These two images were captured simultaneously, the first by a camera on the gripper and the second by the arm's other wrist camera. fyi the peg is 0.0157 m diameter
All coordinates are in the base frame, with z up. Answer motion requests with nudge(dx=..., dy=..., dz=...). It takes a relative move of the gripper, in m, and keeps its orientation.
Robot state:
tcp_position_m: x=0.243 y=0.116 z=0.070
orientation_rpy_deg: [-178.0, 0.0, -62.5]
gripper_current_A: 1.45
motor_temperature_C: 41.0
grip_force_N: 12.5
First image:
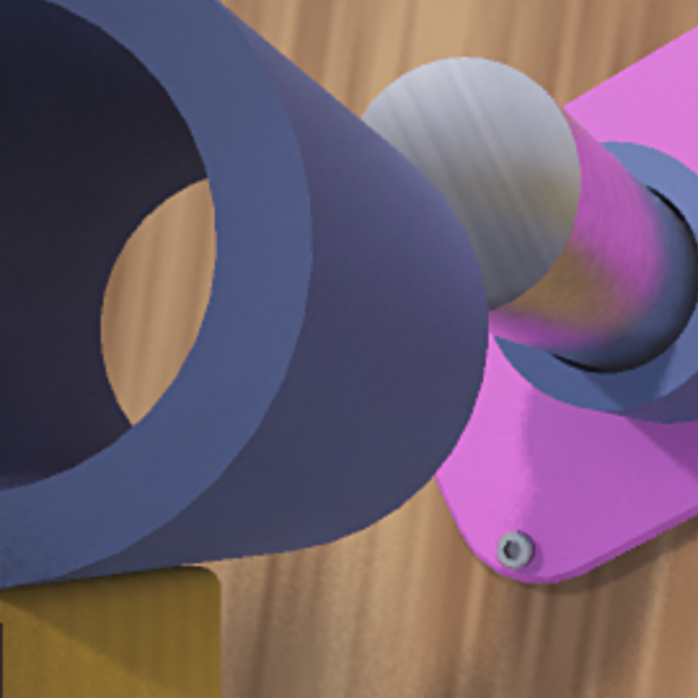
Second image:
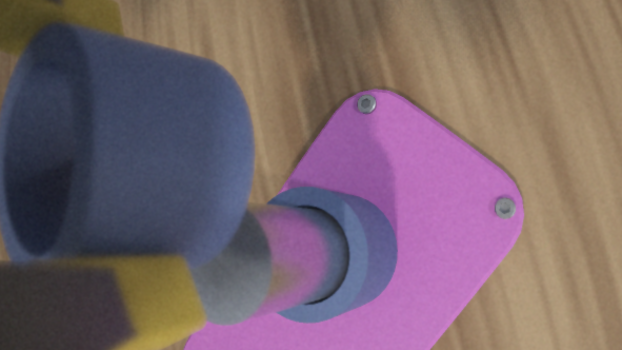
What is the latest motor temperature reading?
41.0 C
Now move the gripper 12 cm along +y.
nudge(dx=0.000, dy=0.120, dz=0.000)
